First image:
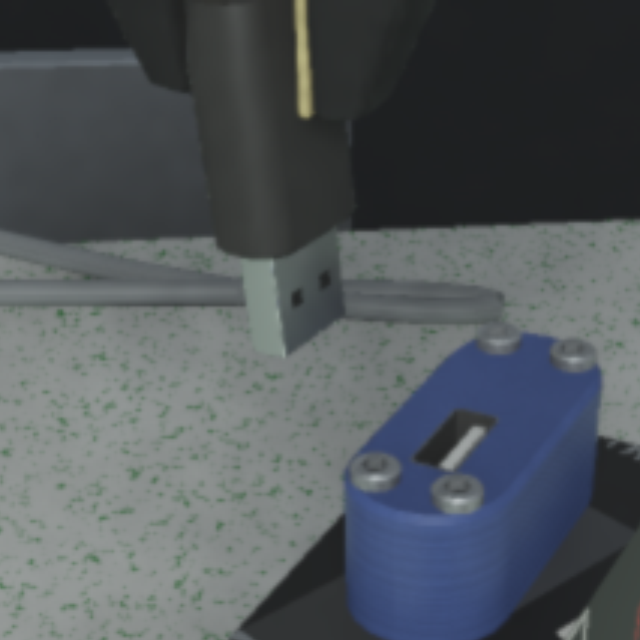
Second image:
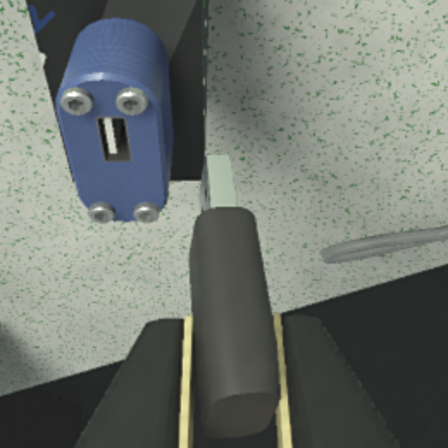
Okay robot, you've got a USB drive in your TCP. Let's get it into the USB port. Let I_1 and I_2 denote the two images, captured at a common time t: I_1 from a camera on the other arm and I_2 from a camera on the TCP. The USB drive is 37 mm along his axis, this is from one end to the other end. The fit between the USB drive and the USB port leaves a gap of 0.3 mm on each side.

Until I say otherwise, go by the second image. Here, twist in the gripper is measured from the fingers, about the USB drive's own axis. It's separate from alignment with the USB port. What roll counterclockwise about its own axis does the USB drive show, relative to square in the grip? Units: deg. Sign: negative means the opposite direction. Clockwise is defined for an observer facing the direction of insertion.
-9
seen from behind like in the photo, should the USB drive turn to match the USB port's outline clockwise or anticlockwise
anticlockwise
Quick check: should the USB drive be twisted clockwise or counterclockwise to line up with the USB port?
counterclockwise
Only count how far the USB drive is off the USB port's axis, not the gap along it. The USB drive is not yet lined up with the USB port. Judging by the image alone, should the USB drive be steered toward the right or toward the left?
Toward the left
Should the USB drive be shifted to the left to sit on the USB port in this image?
Yes
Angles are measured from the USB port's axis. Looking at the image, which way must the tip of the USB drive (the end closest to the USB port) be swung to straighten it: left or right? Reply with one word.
right
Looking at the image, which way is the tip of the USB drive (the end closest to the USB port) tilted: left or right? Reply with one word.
left
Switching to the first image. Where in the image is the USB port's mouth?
(455, 439)
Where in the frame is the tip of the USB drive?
(300, 333)
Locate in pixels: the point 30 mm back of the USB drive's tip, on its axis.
(264, 58)
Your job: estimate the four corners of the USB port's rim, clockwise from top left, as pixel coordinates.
(457, 408), (497, 418), (453, 471), (411, 460)
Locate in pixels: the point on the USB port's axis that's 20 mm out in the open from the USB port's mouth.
(460, 272)
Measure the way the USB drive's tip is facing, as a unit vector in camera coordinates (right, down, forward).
[0.07, 0.79, 0.61]
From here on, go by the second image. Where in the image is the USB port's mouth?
(114, 140)
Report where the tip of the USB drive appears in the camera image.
(213, 175)
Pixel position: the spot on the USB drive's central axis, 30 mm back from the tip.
(234, 355)
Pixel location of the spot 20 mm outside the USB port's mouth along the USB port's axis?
(95, 234)
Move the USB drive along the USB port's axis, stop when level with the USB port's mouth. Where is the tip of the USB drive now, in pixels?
(214, 139)
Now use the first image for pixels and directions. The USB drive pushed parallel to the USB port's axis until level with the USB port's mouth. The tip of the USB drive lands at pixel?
(303, 401)
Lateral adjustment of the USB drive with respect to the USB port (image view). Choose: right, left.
Right
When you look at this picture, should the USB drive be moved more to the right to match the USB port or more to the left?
right
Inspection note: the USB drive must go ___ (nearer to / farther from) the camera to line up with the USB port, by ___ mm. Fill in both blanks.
Nearer to, 8.3 mm
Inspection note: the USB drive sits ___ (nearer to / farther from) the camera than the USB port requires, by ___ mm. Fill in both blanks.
Farther from, 8.3 mm
